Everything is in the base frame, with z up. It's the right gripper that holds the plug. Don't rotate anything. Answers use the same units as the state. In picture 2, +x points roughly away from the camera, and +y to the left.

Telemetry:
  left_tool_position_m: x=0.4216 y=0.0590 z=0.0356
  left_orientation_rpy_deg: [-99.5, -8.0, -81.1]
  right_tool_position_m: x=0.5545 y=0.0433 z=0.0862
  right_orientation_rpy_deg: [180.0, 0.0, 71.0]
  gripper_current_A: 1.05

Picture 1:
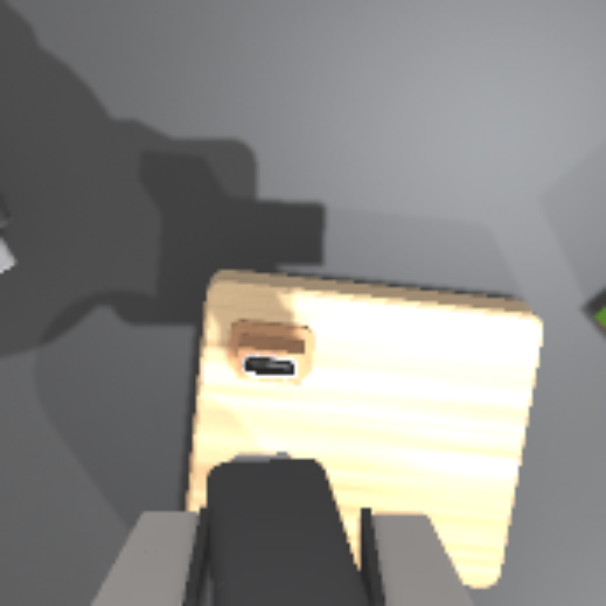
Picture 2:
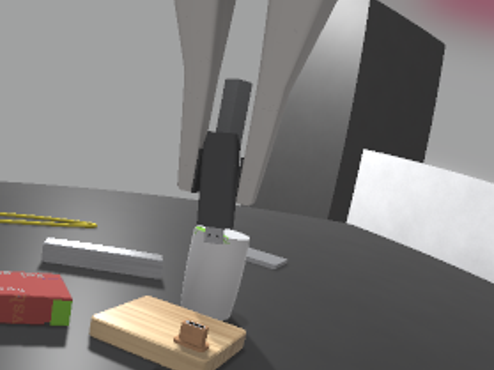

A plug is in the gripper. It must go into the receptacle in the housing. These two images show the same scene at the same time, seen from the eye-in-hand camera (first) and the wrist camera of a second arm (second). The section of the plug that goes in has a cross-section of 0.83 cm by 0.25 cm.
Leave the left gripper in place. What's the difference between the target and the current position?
x=0.0000 y=0.0000 z=0.0000
